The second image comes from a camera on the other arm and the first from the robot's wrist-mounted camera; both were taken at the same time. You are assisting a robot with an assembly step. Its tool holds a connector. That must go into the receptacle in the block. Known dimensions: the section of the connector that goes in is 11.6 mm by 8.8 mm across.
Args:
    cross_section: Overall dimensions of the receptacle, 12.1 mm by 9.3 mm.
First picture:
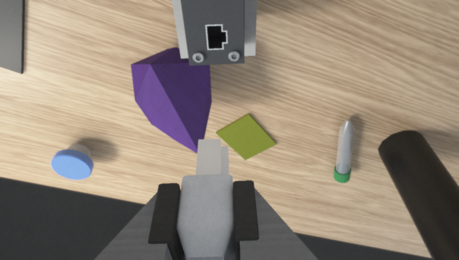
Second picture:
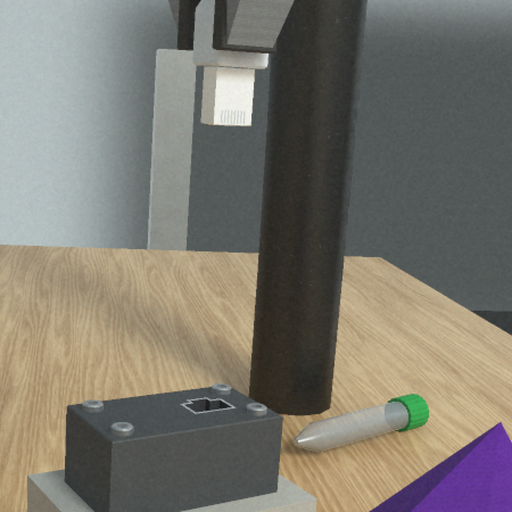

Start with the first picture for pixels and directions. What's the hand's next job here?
It's lined up and straight, so slide it straight in.
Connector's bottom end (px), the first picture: [210, 151]
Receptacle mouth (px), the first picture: [214, 37]
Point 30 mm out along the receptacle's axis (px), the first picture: [213, 68]
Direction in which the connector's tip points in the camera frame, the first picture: [-0.02, -0.68, 0.73]
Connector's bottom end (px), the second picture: [225, 124]
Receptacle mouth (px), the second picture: [208, 406]
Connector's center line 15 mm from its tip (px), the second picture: [229, 66]
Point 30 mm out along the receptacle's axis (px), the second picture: [214, 303]
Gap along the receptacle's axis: 79.0 mm
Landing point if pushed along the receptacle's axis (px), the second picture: [208, 406]
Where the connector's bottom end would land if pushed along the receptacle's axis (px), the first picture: [214, 37]
